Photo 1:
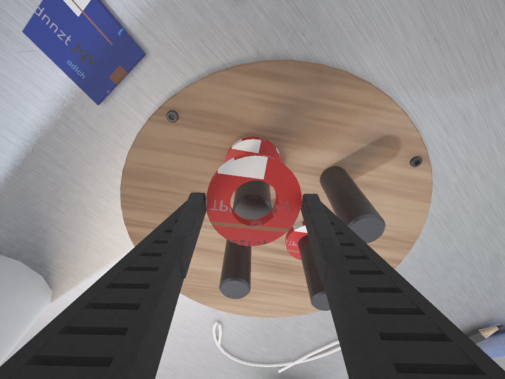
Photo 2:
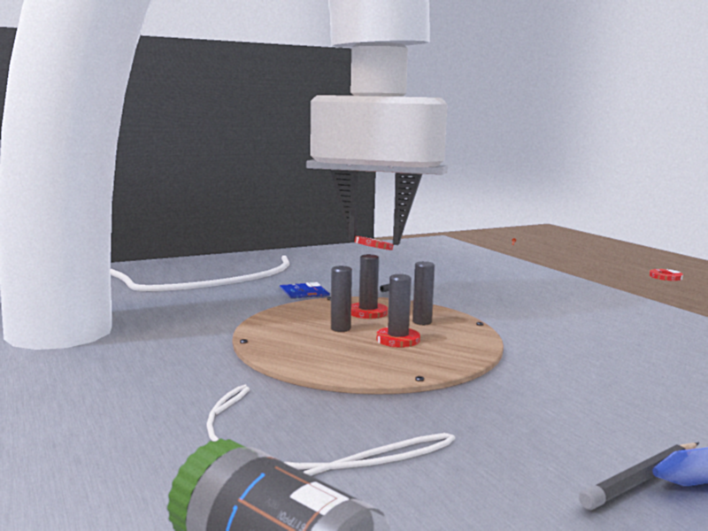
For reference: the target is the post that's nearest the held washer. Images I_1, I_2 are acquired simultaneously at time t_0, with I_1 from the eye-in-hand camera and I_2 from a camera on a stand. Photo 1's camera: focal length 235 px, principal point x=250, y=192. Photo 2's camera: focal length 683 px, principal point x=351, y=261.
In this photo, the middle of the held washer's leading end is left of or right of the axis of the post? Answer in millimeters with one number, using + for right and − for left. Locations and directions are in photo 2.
+3.0
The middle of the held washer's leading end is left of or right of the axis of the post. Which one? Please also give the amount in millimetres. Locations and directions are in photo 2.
3.0 mm right
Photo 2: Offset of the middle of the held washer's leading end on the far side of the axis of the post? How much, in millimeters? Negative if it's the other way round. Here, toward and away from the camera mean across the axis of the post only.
+10.2
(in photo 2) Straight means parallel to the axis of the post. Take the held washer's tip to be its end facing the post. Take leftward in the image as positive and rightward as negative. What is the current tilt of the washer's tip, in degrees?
10.5°
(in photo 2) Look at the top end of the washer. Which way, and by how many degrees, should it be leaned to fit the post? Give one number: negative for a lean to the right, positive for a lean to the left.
+10.5°
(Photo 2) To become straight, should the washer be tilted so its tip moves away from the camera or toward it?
It should be tilted so its tip moves away from the camera.
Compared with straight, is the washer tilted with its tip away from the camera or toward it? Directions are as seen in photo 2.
It's tilted with its tip toward the camera.
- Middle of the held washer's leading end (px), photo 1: x=252, y=198
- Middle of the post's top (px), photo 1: x=252, y=212
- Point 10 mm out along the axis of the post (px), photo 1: x=251, y=228
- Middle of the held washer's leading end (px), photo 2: x=373, y=246
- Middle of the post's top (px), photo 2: x=369, y=256
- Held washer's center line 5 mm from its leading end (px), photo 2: x=374, y=240
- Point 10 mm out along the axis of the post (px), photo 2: x=370, y=244
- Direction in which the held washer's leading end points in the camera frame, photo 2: [-0.21, 0.97, 0.08]
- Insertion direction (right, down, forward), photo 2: [-0.02, 0.97, 0.23]
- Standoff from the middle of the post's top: 6.2 mm
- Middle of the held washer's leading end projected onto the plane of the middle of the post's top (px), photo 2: x=373, y=253
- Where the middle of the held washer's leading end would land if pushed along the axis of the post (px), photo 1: x=253, y=190
